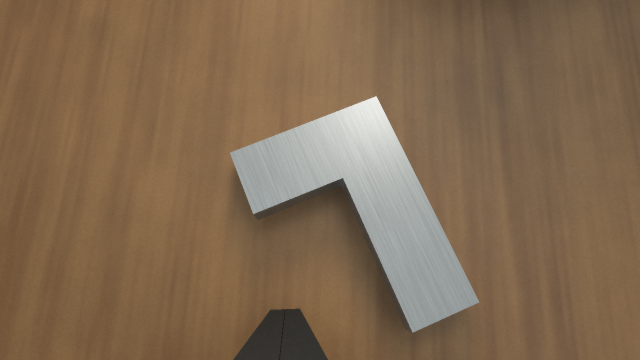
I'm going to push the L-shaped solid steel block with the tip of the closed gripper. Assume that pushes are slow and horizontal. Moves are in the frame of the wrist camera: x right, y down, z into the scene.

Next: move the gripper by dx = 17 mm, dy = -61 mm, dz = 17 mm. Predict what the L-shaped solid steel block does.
It slides, and turns clockwise by about 30° (seen from above).
